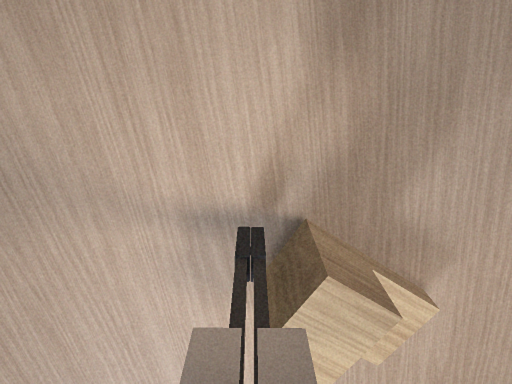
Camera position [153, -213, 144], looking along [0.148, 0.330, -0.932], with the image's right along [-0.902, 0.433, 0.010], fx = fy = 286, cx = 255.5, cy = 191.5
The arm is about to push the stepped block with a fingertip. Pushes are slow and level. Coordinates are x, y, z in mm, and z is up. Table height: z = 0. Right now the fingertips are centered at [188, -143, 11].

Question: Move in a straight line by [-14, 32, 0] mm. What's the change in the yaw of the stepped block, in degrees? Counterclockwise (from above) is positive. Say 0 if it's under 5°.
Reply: 0

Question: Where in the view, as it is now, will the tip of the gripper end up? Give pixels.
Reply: [297, 273]

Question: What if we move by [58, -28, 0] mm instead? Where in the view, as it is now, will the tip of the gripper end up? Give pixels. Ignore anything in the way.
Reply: [129, 238]

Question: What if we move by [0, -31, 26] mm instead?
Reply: [217, 211]
